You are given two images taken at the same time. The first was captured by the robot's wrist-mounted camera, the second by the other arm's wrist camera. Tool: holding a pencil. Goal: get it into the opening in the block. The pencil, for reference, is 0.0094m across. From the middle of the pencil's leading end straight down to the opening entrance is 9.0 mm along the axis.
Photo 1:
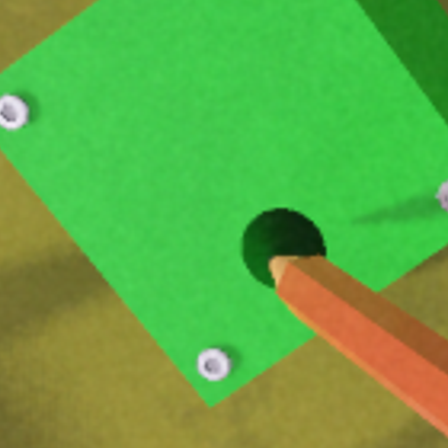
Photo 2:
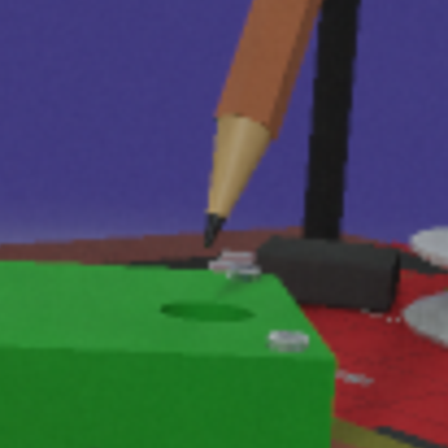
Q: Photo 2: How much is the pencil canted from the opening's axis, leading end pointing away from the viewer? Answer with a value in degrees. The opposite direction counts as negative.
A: -26

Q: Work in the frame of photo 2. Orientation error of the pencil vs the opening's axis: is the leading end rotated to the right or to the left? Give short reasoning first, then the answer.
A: Leading end at (206, 246)
30 mm back along its center line: (269, 55)
If it were straight, that would be at (221, 25)
The difference has a component of 51.9 px to the right
At about 7.25 px/mm, that's 51.9 / 7.25 = 7.2 mm
Its tail end leans asin(7.2 / 30) = 14° that way, so its leading end points to the left
=> Left
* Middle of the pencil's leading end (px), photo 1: (270, 258)
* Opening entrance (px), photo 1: (283, 249)
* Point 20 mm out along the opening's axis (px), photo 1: (252, 282)
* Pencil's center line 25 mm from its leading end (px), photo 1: (323, 296)
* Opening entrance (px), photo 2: (207, 311)
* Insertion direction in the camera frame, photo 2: [-0.08, 0.97, 0.21]
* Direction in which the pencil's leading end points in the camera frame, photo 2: [-0.28, 0.93, -0.26]
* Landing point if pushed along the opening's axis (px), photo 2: (202, 310)
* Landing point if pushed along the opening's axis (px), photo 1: (284, 244)

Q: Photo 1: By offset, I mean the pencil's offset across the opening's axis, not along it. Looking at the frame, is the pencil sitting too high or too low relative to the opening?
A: Too high

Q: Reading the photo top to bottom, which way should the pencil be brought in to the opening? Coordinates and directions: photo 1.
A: Toward the bottom
